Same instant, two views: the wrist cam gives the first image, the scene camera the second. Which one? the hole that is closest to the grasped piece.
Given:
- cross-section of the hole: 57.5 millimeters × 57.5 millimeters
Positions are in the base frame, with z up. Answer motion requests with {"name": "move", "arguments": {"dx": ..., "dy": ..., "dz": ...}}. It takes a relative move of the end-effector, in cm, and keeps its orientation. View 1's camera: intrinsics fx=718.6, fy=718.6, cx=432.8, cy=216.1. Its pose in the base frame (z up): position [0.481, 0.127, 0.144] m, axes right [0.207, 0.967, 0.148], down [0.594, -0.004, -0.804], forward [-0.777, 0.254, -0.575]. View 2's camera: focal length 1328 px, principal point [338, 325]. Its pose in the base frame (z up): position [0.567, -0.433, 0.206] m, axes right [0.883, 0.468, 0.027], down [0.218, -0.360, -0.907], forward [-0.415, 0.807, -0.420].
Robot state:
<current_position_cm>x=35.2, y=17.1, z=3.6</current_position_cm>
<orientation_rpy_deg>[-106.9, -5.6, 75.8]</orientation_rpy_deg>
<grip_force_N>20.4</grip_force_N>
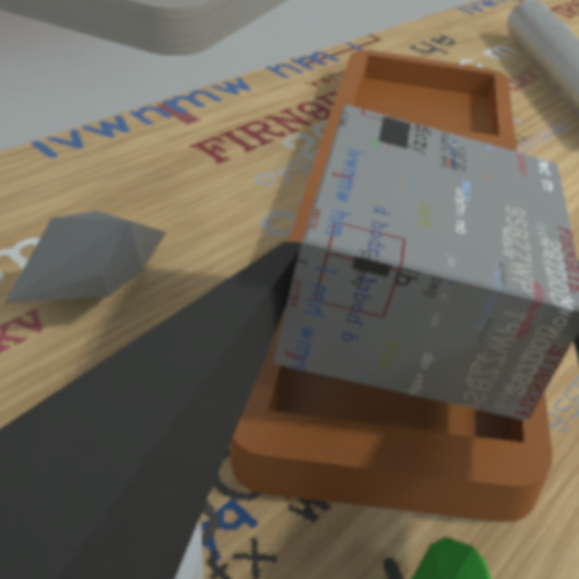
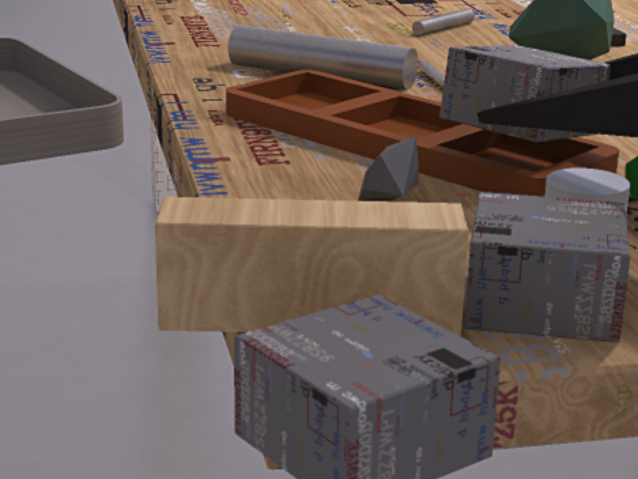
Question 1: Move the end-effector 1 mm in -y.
{"name": "move", "arguments": {"dx": 0.0, "dy": -0.1, "dz": 0.0}}
